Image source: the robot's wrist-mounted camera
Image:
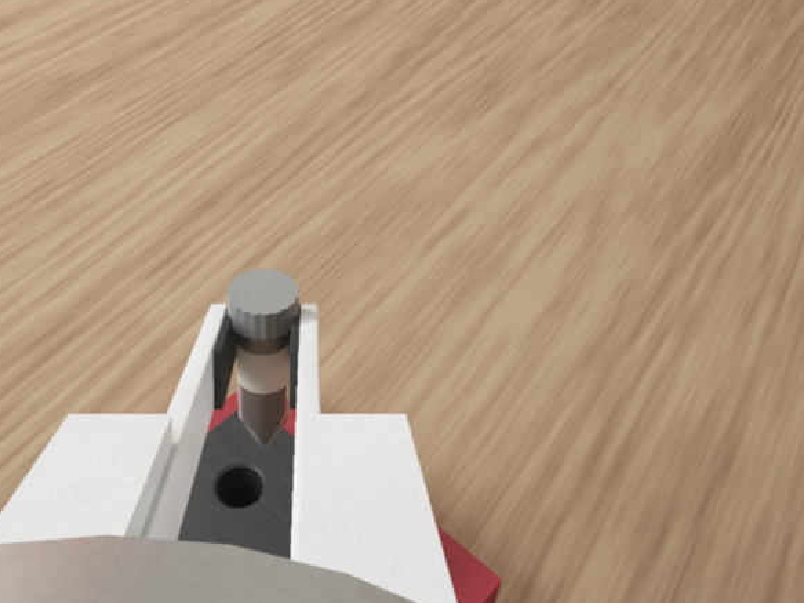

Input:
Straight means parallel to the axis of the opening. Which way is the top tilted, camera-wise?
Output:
Away from the camera.
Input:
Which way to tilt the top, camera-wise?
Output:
Toward the camera.
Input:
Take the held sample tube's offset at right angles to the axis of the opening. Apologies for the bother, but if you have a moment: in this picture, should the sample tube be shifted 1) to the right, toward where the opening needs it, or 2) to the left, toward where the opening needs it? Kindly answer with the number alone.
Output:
2
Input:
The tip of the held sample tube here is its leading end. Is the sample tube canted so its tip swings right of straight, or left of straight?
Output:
Left
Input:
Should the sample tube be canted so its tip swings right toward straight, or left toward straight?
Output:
Right
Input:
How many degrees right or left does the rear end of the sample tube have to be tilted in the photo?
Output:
2° left.
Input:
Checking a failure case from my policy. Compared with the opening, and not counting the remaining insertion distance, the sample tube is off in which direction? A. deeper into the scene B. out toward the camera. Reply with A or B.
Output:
B
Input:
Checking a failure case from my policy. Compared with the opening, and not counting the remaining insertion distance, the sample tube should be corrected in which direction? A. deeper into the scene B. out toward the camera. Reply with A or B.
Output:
A
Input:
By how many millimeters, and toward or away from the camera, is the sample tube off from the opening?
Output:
10.6 mm toward the camera.
